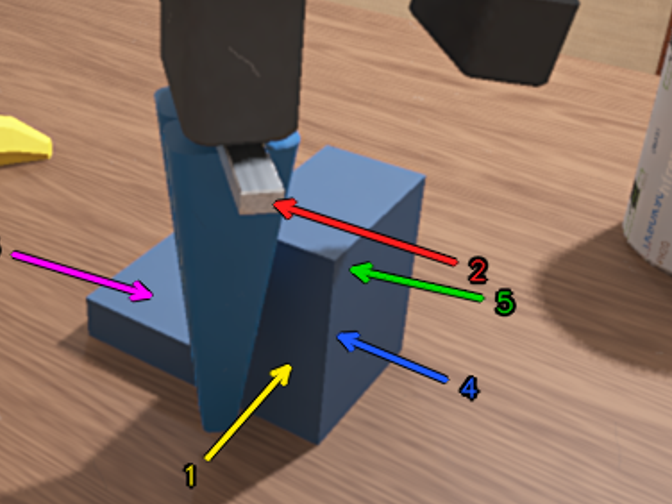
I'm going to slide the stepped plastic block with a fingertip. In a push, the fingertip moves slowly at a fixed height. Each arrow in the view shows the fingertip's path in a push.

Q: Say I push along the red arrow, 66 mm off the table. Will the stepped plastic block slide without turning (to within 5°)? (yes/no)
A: no
